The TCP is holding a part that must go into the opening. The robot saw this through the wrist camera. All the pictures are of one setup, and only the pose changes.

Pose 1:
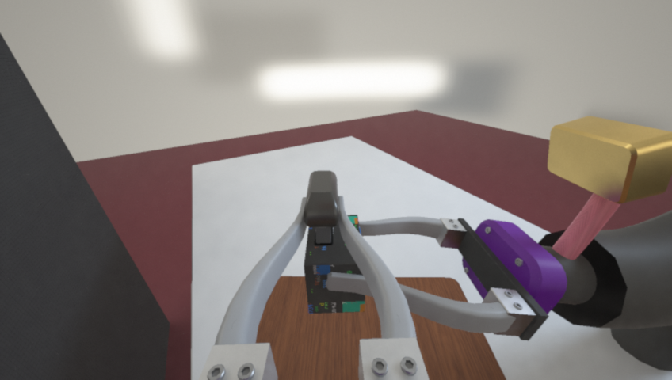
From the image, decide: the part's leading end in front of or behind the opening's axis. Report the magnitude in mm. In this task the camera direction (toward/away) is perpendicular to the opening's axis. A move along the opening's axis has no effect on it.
Behind, 0.3 mm

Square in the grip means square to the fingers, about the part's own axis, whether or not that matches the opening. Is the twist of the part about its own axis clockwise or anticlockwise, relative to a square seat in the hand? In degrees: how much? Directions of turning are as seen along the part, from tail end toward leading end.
0°

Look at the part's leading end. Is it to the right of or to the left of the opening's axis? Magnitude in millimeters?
0.0 mm

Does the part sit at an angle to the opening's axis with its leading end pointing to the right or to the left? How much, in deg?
0°

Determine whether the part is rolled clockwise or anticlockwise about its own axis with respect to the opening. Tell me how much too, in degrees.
0°

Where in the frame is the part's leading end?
(324, 231)

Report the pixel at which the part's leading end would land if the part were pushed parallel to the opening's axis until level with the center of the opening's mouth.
(324, 231)

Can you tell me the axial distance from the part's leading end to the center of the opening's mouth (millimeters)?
0.2 mm

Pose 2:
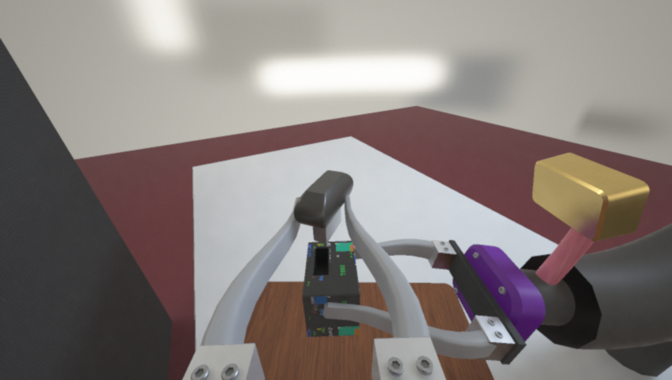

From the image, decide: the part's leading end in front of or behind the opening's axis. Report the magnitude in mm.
Behind, 0.8 mm

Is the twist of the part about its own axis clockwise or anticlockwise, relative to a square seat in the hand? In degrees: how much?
Clockwise, 24°

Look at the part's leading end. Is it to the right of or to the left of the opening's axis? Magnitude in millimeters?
Right, 6.1 mm

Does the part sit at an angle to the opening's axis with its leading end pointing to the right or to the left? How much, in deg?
0°

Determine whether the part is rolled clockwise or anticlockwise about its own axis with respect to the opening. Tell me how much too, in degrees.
Clockwise, 24°

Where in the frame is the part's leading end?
(328, 230)

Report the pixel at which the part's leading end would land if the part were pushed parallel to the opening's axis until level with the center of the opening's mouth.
(329, 258)

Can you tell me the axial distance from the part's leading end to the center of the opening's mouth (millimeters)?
25.6 mm

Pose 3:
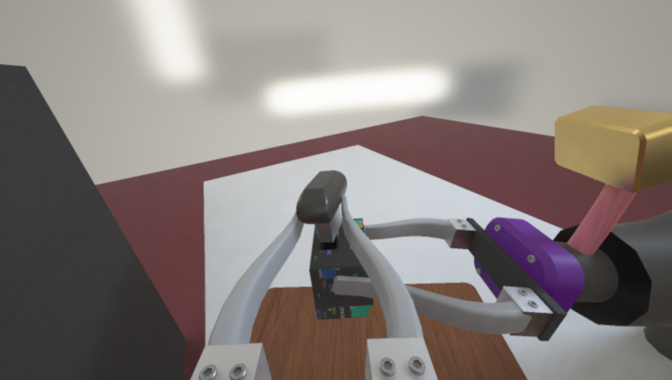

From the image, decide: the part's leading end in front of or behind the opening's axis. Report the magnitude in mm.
In front, 0.2 mm

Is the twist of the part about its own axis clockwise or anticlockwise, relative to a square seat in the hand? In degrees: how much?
Clockwise, 15°

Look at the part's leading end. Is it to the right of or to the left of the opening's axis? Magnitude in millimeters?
Right, 2.0 mm

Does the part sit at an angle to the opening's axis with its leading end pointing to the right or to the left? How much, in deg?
Right, 4°

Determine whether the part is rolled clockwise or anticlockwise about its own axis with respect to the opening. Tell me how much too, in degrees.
Clockwise, 14°

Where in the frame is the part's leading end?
(331, 231)

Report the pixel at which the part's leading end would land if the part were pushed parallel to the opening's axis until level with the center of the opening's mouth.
(332, 236)

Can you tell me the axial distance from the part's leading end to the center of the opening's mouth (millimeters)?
3.7 mm
